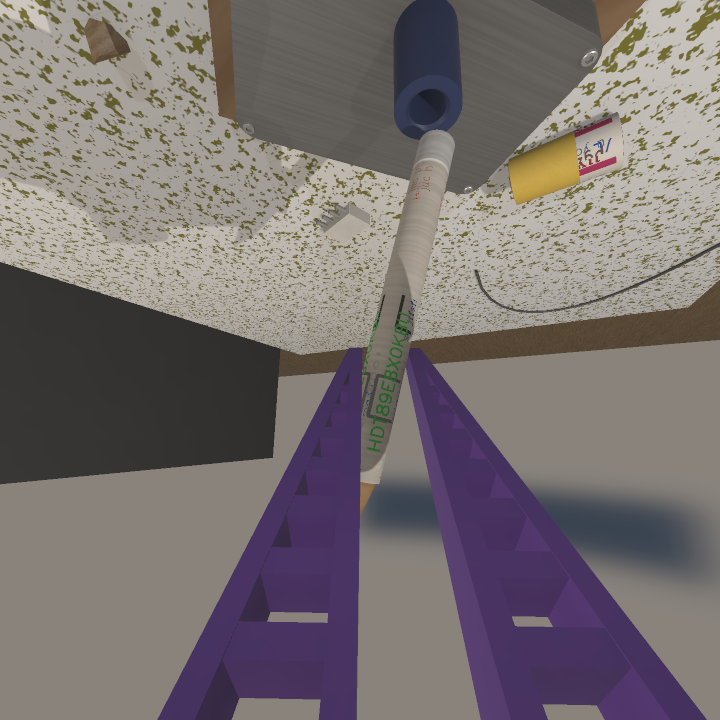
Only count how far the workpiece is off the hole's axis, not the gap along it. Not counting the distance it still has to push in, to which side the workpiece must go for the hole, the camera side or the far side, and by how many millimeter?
To the camera side, 1.8 mm.
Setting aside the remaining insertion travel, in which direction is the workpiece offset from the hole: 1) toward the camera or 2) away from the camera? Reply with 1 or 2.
2
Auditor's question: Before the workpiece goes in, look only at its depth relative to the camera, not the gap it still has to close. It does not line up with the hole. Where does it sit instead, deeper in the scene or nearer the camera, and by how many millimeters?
Deeper in the scene, 1.8 mm
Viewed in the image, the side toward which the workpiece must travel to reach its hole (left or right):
Left
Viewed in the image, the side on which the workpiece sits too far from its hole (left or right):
Right
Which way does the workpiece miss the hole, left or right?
right
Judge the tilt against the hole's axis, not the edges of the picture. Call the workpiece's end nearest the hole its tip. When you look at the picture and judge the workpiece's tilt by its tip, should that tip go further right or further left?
The tip should go further left.
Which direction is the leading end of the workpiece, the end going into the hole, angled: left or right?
right
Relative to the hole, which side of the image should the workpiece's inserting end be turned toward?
Left
